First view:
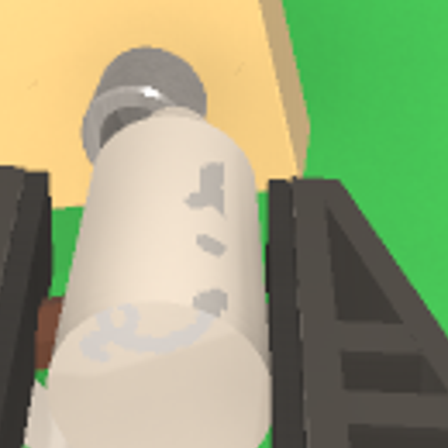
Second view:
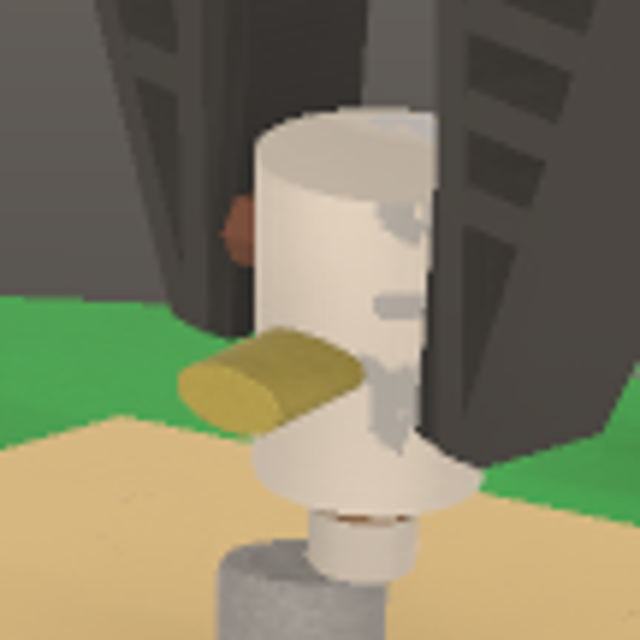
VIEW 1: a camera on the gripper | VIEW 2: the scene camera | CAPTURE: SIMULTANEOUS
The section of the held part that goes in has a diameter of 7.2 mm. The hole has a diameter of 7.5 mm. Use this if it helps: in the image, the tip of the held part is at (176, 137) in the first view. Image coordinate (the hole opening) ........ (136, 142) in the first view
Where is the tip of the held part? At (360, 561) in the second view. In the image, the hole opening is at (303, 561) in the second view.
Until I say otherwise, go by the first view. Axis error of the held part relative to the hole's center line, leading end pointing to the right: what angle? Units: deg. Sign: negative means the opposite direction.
-9.0

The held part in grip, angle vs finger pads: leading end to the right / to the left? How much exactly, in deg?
0.0 deg

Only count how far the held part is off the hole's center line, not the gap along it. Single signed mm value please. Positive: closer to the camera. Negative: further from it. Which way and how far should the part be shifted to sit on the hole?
-2.6

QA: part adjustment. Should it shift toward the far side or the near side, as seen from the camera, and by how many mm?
Far side, 2.6 mm

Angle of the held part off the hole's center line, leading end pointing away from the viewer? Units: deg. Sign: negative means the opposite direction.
-2.8

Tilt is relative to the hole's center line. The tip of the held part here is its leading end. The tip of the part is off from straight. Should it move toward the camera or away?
away
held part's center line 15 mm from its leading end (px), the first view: (168, 256)
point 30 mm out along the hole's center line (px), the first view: (53, 373)
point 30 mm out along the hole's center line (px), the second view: (321, 120)
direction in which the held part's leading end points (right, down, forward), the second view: [0.01, 0.89, 0.45]
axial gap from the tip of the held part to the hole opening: 0.0007 m
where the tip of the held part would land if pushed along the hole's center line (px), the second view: (360, 571)
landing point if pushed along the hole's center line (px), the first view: (177, 133)

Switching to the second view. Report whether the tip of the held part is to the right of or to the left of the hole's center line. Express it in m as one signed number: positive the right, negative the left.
0.0038

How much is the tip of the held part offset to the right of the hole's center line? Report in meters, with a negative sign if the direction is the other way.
0.0038

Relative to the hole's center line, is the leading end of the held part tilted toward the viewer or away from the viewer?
away
